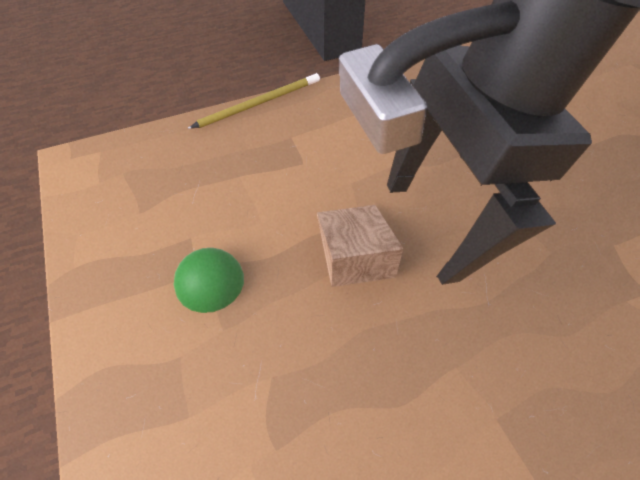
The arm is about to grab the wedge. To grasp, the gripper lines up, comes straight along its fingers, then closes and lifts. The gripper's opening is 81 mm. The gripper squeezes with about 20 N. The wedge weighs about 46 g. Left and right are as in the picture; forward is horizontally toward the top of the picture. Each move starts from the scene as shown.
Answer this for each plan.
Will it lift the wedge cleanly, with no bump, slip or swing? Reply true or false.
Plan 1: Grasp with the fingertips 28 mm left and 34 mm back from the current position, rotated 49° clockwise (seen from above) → false
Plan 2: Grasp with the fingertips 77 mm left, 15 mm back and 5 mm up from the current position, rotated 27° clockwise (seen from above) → false
